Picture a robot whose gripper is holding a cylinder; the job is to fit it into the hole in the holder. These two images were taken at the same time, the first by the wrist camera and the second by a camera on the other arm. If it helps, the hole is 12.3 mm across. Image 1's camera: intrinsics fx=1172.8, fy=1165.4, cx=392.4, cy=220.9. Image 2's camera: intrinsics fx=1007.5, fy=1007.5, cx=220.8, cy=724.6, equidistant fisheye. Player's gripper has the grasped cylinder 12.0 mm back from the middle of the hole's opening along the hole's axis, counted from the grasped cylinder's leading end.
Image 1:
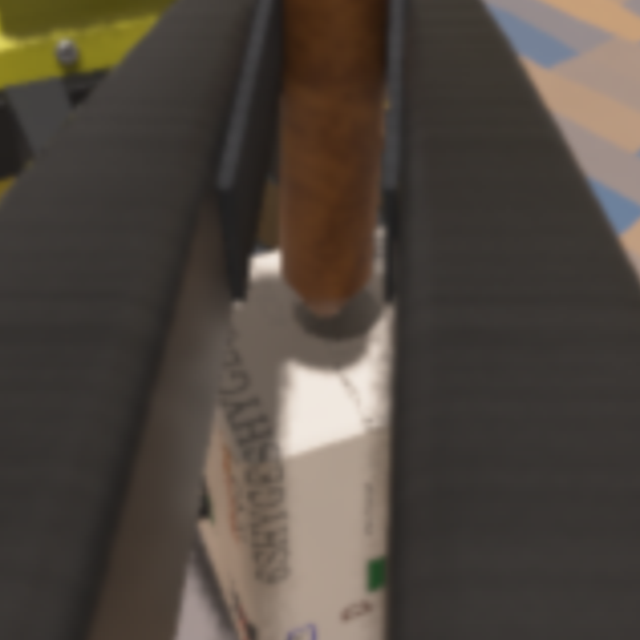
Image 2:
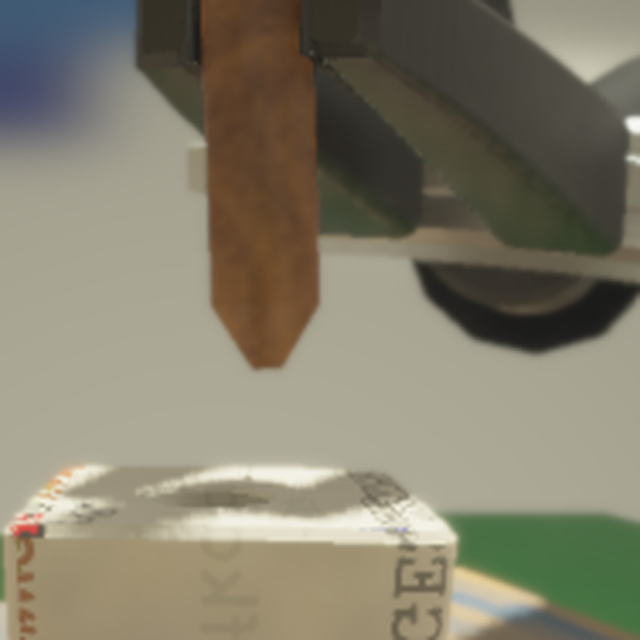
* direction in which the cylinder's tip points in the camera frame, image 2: [0.03, 0.93, 0.36]
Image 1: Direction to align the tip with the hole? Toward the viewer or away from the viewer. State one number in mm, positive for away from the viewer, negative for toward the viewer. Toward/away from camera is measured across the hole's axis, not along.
12.6
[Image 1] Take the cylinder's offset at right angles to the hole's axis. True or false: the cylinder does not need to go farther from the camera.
False
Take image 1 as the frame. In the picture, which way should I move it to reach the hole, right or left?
right
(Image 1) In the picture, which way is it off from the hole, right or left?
left
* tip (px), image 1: x=324, y=307
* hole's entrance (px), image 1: x=337, y=308
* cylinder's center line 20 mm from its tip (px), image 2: x=261, y=186
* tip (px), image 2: x=267, y=369
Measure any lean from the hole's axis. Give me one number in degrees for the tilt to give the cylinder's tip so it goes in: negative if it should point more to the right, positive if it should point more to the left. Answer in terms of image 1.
-3.0°
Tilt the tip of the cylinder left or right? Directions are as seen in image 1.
Right
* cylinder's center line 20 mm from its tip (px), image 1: x=329, y=185
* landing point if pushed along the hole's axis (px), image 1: x=326, y=372
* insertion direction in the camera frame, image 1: [-0.02, 0.77, 0.63]
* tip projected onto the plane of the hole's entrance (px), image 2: x=264, y=479
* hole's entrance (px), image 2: x=207, y=495
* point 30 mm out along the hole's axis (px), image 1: x=334, y=137
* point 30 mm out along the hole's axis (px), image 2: x=212, y=188
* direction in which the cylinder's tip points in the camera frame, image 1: [-0.07, 0.77, 0.63]
